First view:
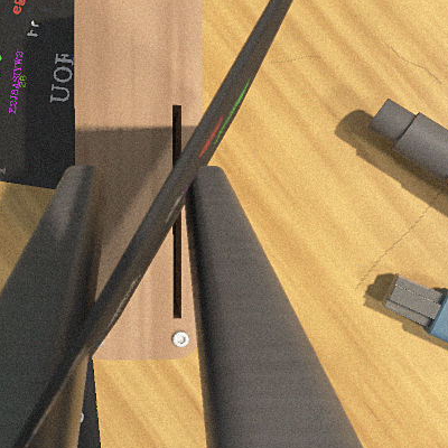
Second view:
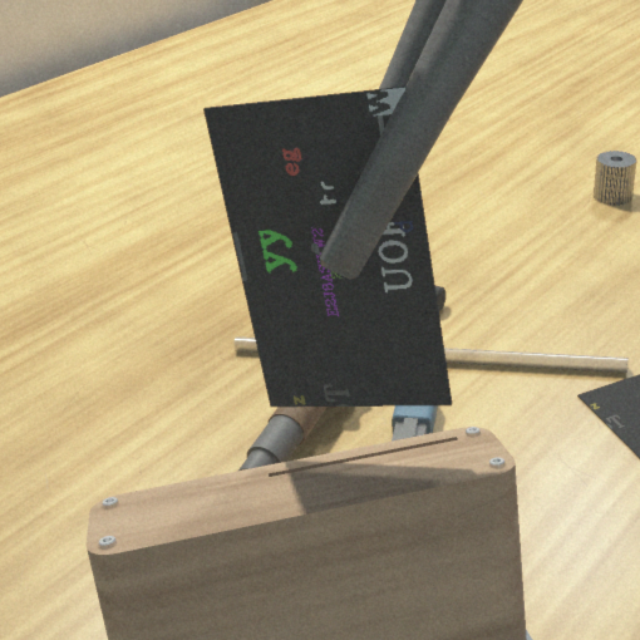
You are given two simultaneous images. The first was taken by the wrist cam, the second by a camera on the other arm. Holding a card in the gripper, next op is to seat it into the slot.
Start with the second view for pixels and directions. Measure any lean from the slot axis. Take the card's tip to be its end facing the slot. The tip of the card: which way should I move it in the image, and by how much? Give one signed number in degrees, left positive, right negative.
3°
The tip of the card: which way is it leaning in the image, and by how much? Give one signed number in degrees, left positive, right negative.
-3°
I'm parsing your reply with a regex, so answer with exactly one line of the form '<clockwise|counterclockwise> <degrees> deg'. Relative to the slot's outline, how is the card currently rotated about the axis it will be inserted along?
clockwise 30 deg
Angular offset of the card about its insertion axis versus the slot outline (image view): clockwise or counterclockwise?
clockwise
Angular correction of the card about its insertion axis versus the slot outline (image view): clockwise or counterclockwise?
counterclockwise
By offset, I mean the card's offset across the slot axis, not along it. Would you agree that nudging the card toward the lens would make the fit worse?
Yes
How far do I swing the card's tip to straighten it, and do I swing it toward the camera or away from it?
3°, toward the camera
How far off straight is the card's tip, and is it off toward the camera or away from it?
3°, away from the camera
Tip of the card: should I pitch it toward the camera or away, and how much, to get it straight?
Toward, 3°
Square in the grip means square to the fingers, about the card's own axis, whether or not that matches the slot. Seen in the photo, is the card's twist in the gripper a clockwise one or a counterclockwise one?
It's a clockwise twist.
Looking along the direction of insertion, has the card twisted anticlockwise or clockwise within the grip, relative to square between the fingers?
clockwise
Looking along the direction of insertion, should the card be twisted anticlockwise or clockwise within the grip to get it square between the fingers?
anticlockwise
